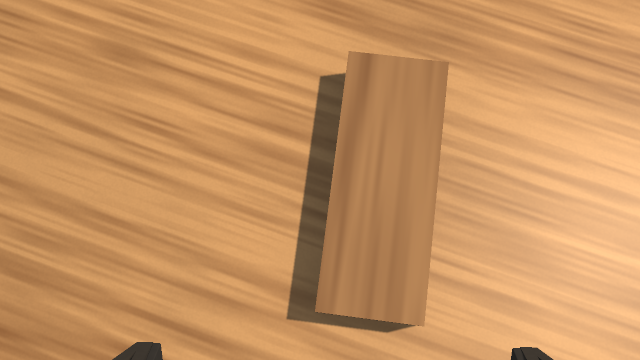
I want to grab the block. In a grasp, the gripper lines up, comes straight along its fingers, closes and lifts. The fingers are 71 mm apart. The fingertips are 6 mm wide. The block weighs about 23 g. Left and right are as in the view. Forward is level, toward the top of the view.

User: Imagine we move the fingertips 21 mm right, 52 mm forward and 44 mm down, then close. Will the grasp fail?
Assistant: No.

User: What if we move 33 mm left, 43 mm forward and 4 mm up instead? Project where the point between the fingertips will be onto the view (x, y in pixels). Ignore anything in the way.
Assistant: (179, 147)
